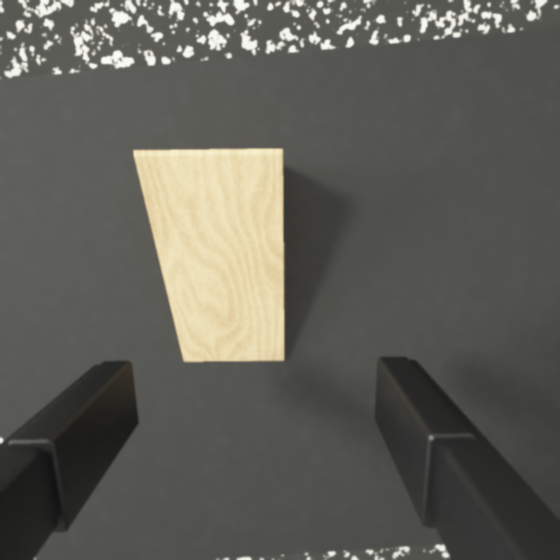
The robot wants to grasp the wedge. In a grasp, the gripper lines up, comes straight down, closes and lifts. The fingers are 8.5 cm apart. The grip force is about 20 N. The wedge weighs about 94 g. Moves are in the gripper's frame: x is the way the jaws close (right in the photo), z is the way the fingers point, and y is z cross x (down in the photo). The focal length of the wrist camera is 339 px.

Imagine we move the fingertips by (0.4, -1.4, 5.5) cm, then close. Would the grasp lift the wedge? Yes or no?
No

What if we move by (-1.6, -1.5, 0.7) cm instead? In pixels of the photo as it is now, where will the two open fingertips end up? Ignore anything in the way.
(97, 346) and (329, 343)
